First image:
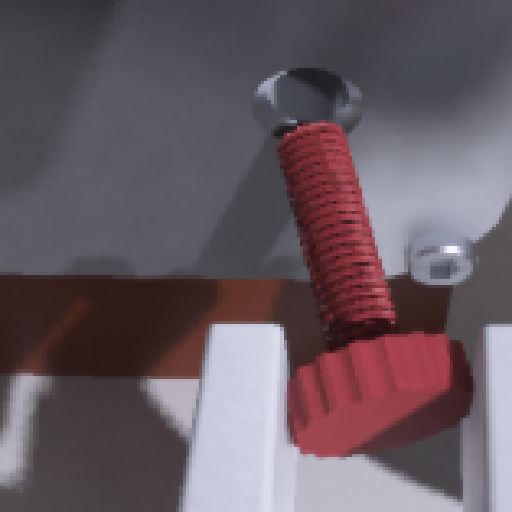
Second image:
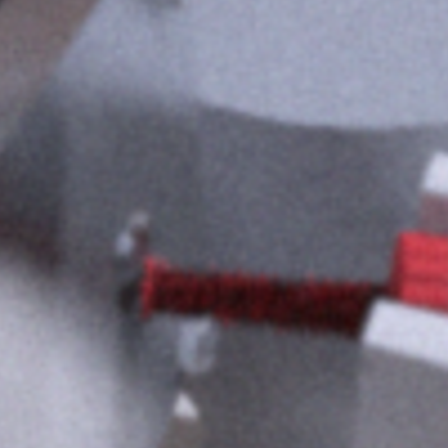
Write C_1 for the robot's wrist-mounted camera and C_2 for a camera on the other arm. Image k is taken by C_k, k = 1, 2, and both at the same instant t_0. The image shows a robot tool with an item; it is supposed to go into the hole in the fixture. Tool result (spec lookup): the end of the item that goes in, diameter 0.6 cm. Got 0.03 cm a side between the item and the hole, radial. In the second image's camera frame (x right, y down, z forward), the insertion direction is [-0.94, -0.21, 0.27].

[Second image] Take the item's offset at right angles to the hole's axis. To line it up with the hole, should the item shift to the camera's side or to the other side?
the camera's side

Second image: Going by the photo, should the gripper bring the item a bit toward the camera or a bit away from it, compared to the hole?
A bit toward the camera, 2 mm.

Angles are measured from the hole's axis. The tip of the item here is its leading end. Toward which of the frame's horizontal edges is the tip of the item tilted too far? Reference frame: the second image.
Toward the bottom edge

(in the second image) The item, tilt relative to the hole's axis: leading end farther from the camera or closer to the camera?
Closer
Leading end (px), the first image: (310, 141)
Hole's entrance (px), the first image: (307, 108)
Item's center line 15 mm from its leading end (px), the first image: (352, 298)
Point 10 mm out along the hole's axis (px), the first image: (302, 207)
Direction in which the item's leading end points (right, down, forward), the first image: [-0.20, -0.92, 0.34]
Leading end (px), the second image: (145, 290)
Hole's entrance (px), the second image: (131, 263)
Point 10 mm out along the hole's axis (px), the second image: (242, 285)
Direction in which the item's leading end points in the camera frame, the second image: [-1.00, -0.10, 0.01]
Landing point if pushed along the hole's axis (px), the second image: (135, 288)
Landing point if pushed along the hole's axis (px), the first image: (311, 133)

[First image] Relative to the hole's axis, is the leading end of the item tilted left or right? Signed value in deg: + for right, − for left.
-15

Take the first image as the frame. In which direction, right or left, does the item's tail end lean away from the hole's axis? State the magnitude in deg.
15° right
